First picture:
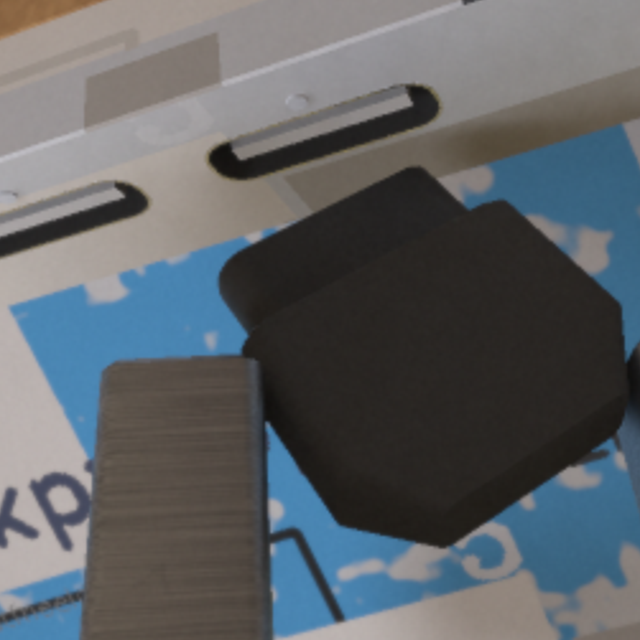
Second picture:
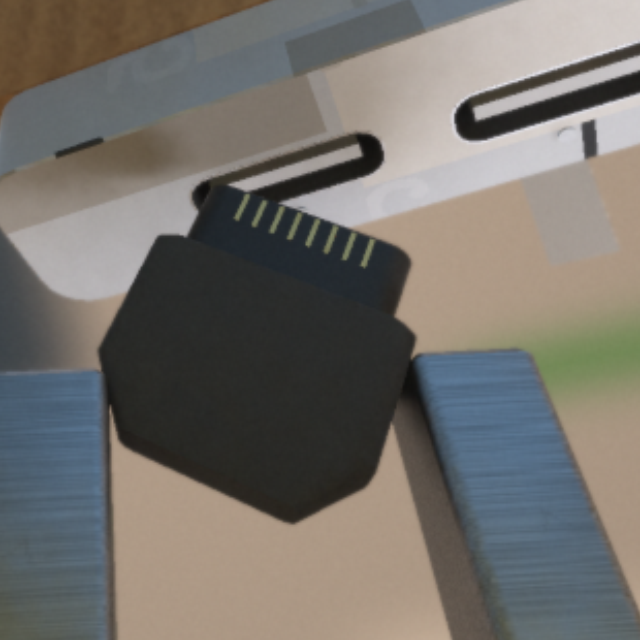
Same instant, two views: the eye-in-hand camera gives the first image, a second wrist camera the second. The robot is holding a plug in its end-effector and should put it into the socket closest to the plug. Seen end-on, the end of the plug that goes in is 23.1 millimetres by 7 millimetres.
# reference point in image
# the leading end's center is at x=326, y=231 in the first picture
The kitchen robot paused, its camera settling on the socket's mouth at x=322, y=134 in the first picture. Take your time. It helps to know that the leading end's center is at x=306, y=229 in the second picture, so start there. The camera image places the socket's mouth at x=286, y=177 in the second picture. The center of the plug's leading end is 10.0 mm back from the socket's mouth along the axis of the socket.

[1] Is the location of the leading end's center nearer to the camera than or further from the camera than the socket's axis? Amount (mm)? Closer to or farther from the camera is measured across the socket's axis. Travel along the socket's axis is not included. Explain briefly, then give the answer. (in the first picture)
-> The first picture: leading end at x=326, y=231, socket at x=322, y=134
The second picture: leading end at x=306, y=229, socket at x=286, y=177
Let g be the gap along the axis, d the offset away from the first picture's camera, and s the offset to the right in the first picture
s ≈ -0.8 mm
In the first picture it looks 9.0 mm out along the axis: 0.82 g + 0.57 d = 9.0
In the second picture it looks 6.1 mm out along the axis: 0.69 g - 0.71 d - 0.12 s = 6.1
Solving: g = 10.1 mm, d = 1.3 mm
Answer: 1.3 mm further
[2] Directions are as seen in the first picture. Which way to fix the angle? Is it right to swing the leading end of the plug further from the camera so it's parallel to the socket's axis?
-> no
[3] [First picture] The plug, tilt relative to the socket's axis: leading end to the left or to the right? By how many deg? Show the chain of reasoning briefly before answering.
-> Leading end at x=326, y=231
20 mm back along its center line: x=461, y=384
If it were straight, that would be at x=354, y=445
The difference has a component of 113.6 px to the right
At about 12.37 px/mm, that's 113.6 / 12.37 = 9.2 mm
Its rear end leans asin(9.2 / 20) = 27° that way, so its leading end points to the left
Answer: 27 deg left
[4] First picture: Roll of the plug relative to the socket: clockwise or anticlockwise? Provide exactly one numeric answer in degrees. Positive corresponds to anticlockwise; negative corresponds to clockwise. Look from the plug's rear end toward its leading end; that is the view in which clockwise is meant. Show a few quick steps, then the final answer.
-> Across its leading end, its midline runs from x=217, y=286 to x=426, y=181
Matched to the socket, that would run from x=232, y=314 to x=419, y=150
So it's rolled about 24° clockwise
Answer: -24
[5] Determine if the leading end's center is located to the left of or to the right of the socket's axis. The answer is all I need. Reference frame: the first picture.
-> left
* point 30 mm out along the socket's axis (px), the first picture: x=363, y=438
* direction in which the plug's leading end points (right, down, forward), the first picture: [-0.53, -0.53, 0.66]
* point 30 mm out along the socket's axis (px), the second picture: x=332, y=395
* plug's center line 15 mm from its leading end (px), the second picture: x=258, y=346
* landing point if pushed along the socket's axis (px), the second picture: x=293, y=168
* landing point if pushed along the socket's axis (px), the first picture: x=315, y=143
